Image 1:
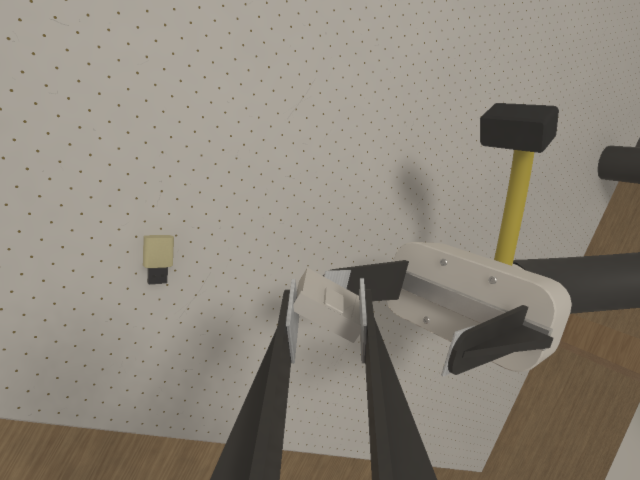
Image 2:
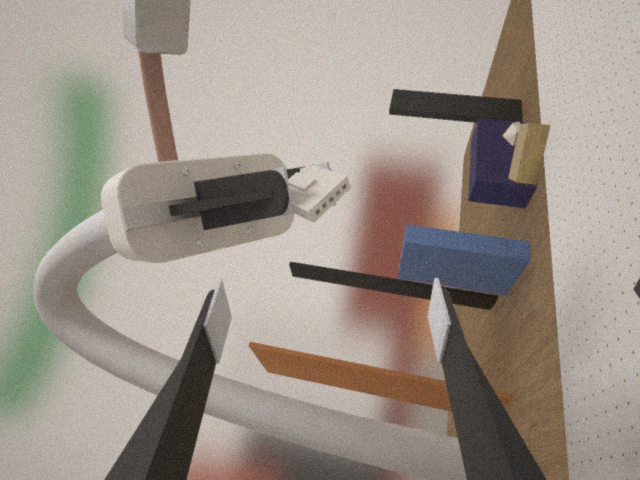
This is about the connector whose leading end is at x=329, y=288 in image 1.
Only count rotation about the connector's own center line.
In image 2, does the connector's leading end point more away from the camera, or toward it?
Toward
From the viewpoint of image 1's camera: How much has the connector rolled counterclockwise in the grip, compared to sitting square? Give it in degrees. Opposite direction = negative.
-32
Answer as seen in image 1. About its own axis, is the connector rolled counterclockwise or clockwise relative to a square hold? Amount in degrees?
Clockwise, 32°
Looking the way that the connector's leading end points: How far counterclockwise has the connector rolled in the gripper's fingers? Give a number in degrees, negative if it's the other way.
-32
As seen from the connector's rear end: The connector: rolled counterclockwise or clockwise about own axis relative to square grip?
Clockwise
